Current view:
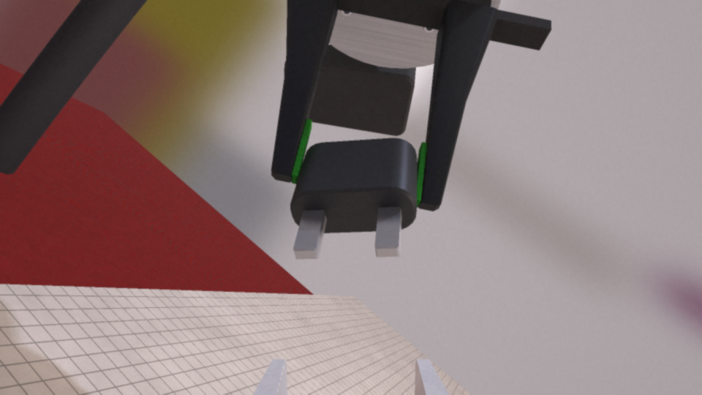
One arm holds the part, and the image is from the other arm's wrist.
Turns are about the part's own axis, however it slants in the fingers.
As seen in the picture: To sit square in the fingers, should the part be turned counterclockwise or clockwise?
clockwise
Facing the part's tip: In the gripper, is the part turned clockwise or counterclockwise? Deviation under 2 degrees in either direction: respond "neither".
counterclockwise
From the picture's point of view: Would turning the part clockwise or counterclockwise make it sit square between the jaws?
clockwise
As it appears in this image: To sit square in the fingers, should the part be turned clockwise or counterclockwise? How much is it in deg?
17.1 degrees clockwise
